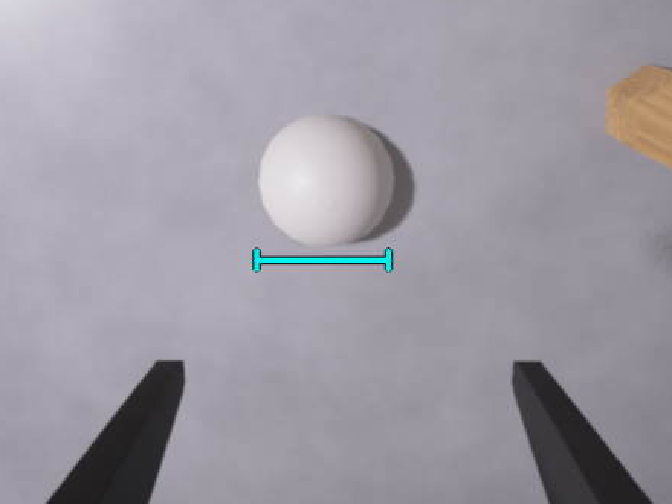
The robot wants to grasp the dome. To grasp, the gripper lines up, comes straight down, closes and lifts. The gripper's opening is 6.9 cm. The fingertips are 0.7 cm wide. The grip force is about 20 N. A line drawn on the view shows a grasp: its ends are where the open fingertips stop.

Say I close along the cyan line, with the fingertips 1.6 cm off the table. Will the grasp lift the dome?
No
